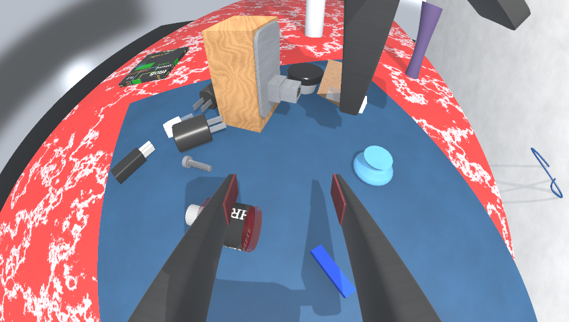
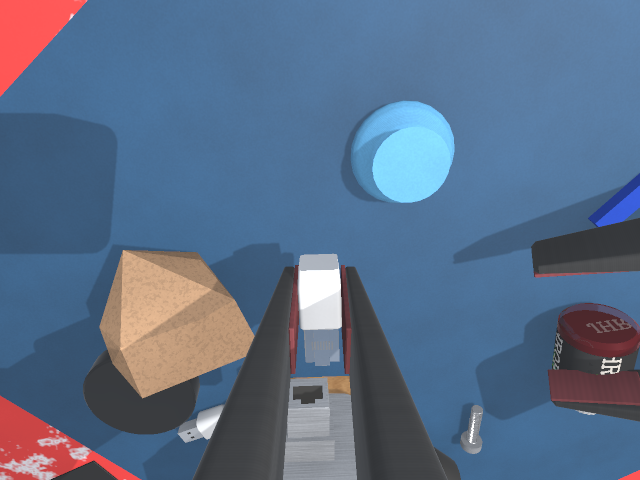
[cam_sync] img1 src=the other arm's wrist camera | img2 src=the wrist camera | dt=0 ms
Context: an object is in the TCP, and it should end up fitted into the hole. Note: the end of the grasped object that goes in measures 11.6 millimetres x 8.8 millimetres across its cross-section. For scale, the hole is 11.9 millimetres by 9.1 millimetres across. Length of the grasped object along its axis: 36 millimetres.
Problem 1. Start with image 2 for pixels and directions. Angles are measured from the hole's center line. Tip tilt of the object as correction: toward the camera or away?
As correction, the tip should be tilted 8° away from the camera.

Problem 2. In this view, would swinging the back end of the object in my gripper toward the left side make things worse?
Yes

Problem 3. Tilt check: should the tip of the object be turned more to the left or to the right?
left

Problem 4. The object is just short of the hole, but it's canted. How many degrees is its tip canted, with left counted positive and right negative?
-2°

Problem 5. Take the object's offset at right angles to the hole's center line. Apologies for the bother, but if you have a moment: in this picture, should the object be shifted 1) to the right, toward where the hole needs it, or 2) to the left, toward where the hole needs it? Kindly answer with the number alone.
2

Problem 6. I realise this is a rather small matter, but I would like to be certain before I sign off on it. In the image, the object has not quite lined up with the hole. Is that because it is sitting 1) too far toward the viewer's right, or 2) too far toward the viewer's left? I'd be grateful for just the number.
1

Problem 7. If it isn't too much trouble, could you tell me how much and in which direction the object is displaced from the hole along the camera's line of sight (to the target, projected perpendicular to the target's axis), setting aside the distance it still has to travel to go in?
10 mm toward the camera

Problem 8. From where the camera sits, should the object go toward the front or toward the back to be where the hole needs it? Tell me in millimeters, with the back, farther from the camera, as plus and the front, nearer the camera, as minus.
+10 mm
